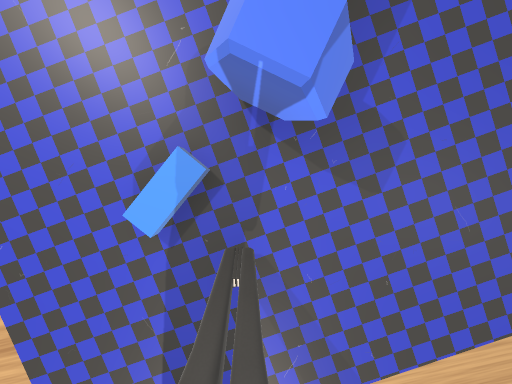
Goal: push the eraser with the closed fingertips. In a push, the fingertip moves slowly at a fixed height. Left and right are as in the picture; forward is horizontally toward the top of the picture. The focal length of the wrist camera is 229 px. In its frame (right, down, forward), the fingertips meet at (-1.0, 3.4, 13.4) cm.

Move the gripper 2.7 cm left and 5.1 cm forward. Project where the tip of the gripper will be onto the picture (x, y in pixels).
(192, 162)

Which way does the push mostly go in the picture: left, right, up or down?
up

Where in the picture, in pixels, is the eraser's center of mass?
(167, 191)

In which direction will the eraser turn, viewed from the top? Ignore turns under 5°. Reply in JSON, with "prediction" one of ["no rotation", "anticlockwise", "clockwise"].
{"prediction": "anticlockwise"}
